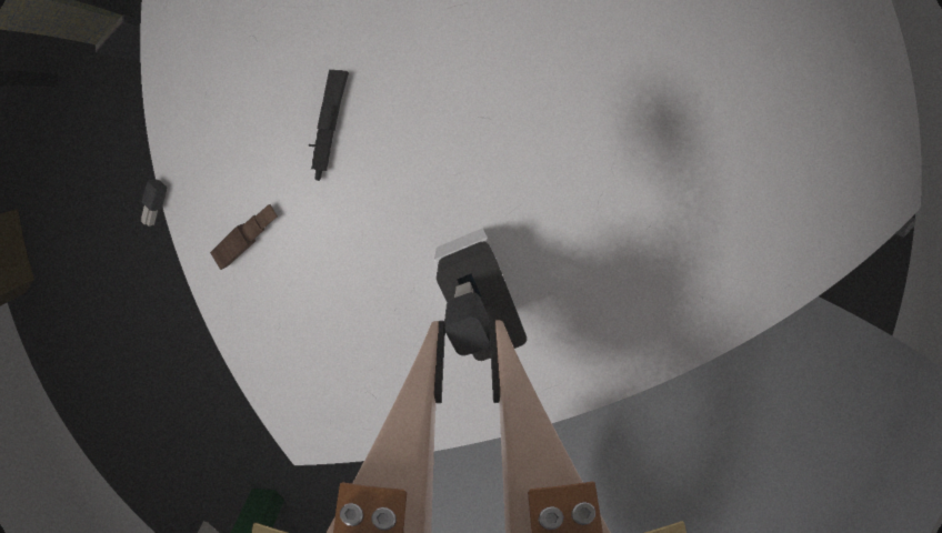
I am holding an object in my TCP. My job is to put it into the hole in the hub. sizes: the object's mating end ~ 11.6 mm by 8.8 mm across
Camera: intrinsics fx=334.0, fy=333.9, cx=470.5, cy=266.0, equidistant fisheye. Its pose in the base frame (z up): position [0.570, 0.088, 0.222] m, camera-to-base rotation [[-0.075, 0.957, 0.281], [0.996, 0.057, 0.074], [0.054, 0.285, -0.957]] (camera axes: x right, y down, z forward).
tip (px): [467, 294]
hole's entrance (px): [469, 287]
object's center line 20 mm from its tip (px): [467, 318]
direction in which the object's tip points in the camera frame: [-0.01, -0.40, 0.92]
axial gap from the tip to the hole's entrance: 4 mm
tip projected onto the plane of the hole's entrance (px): [467, 291]
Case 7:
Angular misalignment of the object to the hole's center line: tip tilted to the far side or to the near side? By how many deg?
6° to the near side
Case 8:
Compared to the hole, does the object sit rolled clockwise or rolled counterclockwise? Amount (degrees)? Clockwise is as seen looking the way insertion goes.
0°
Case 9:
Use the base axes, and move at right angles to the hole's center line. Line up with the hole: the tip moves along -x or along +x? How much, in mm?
2 mm -x
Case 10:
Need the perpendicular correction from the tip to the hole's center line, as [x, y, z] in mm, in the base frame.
[-1.9, 0.7, 0.0]
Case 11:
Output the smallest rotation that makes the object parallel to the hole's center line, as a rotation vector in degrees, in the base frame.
[-2, -7, 0]
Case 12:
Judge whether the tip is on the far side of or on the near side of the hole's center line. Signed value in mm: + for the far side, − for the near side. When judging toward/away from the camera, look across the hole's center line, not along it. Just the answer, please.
2
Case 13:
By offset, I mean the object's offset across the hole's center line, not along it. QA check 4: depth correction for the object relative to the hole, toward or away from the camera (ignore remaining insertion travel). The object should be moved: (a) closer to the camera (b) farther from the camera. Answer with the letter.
a
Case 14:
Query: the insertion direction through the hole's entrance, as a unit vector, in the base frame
[0.00, 0.00, -1.00]
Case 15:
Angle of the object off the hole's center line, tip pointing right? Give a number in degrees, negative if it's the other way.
3
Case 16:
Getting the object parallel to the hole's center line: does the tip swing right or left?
left
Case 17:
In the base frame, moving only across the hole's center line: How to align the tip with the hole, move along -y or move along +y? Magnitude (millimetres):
1 mm +y
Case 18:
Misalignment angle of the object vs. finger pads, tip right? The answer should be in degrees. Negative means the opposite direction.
0
